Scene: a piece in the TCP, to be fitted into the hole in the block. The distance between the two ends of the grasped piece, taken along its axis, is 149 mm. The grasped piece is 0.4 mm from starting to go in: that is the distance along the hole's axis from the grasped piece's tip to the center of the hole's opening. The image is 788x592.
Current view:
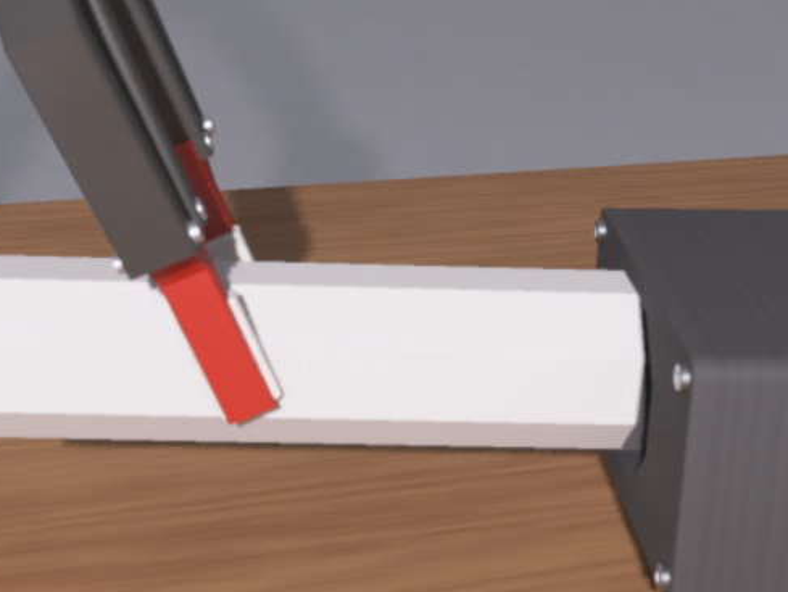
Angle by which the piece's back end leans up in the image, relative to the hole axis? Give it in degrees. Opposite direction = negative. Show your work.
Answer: Leading end at (625, 359)
50 mm back along its center line: (408, 355)
If it were straight, that would be at (408, 358)
The difference has a component of 3.0 px up in the image
At about 4.39 px/mm, that's 3.0 / 4.39 = 0.7 mm
Its back end leans asin(0.7 / 50) = 1° that way, so its leading end points down in the image
Answer: 1
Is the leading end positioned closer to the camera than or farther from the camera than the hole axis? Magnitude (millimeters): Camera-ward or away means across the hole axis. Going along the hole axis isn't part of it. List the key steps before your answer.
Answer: Leading end at (625, 359), hole at (631, 384)
Gap along the axis ≈ 0.4 mm
Pushed straight in, it lands at (627, 359)
Its miss has a component of 4.1 px farther from the camera
Scale that way ≈ 0.9 px/mm
Offset = 4.1 / 0.9 = 4.6 mm
Answer: farther, 4.6 mm
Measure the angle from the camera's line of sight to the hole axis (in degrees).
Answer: 78 deg
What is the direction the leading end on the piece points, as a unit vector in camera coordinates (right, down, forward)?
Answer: [1.00, 0.02, 0.06]
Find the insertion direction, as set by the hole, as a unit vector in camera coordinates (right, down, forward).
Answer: [1.00, 0.01, 0.06]
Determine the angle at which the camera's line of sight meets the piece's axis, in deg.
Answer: 78 deg
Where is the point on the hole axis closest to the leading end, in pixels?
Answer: (629, 384)
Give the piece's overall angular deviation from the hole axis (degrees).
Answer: 1 deg
